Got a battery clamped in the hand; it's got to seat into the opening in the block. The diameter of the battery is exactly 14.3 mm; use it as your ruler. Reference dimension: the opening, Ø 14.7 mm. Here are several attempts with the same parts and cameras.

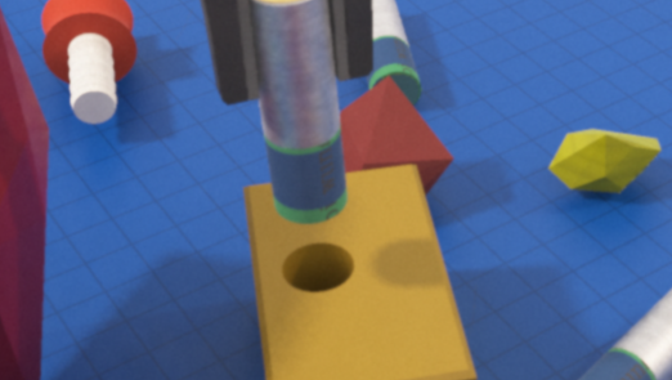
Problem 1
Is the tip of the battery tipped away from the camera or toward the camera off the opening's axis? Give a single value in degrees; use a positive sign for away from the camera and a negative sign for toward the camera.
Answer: 0

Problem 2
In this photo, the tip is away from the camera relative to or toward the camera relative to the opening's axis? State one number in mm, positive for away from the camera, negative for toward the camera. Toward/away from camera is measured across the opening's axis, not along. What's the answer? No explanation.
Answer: 0.1

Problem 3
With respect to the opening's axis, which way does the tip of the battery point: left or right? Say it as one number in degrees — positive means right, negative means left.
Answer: 1
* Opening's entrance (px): [318, 267]
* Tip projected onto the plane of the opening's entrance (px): [318, 266]

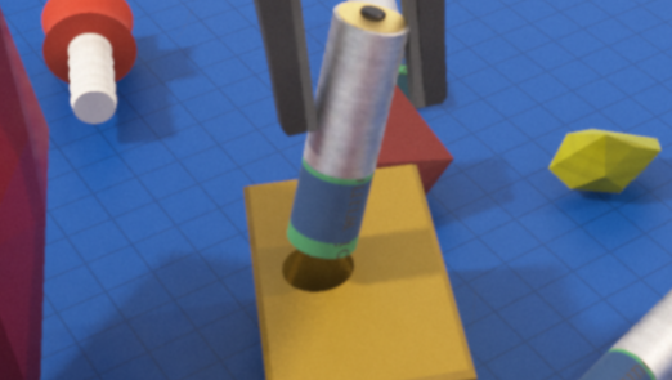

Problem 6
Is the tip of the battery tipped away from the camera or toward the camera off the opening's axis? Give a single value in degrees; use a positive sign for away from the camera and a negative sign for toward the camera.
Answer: -9

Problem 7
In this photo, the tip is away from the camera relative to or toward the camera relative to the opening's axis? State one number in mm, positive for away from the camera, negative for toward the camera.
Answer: 1.0

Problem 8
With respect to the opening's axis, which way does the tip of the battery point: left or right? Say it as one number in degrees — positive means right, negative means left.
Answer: -15
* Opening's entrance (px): [318, 267]
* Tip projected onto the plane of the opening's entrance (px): [324, 262]

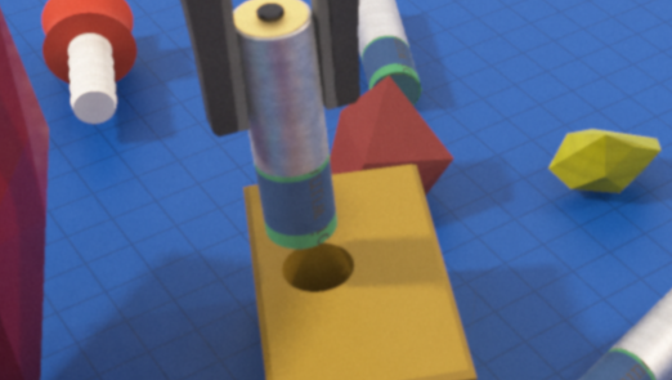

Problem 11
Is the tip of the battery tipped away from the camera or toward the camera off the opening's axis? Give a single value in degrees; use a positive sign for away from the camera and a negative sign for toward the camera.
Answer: 0

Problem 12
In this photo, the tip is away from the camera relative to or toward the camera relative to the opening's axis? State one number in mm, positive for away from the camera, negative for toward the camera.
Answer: 1.0

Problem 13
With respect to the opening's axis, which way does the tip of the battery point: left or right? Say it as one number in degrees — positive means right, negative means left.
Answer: 2
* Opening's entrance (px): [318, 267]
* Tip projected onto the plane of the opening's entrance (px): [306, 265]
